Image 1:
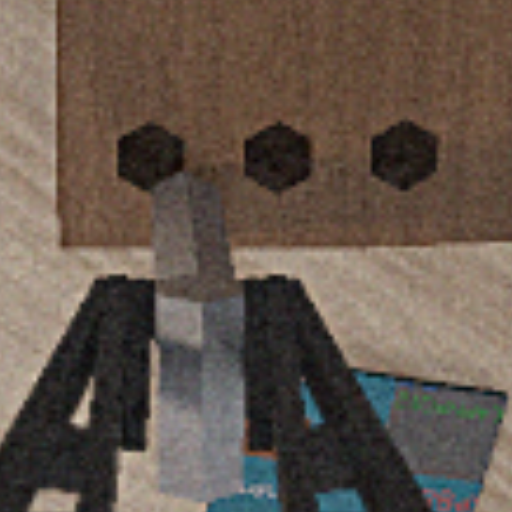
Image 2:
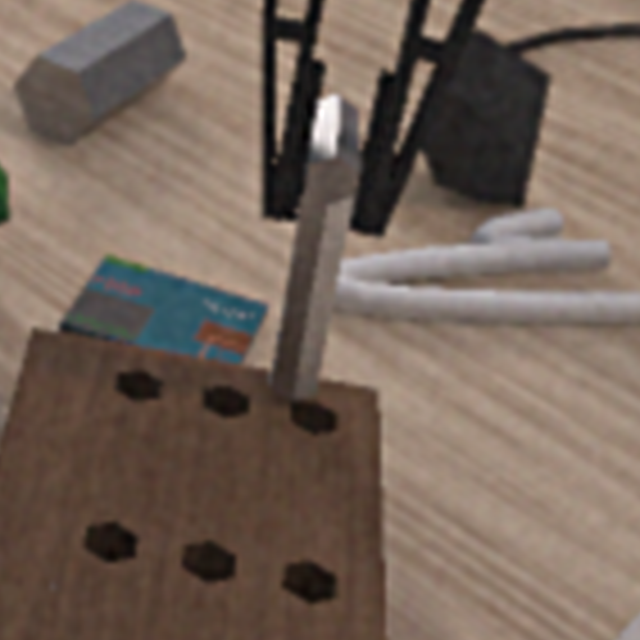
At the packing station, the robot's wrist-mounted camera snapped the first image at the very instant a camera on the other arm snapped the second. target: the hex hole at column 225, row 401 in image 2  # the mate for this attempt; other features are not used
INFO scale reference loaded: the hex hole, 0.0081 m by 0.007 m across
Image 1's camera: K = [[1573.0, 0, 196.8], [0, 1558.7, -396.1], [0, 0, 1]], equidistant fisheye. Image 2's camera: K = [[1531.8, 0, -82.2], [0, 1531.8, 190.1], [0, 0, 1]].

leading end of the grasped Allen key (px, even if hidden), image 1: (184, 204)
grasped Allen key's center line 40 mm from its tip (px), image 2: (333, 160)
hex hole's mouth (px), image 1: (278, 158)
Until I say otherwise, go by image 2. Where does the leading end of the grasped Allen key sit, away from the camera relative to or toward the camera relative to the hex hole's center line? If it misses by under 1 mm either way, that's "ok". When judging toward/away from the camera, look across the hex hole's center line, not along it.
away
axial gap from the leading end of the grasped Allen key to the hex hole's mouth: 0.13 cm
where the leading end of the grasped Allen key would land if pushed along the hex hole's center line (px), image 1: (185, 201)
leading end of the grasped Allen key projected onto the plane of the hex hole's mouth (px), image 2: (291, 393)
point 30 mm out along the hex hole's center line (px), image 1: (296, 240)
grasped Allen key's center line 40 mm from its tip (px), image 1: (199, 336)
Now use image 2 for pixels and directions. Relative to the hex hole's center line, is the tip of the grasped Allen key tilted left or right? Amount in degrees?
right, 2°
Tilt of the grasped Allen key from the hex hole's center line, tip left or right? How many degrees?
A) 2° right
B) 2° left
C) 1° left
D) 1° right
A
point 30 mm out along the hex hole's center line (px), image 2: (258, 236)
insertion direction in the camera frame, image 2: [-0.04, 0.84, 0.54]
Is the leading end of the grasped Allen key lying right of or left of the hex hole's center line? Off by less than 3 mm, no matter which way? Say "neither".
right
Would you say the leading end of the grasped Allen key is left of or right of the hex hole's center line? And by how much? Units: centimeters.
right, 0.92 cm
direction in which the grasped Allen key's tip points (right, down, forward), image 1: [-0.04, 0.11, 0.99]
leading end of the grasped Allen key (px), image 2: (292, 386)
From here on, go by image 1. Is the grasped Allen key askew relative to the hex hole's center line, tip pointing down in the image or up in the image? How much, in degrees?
0°
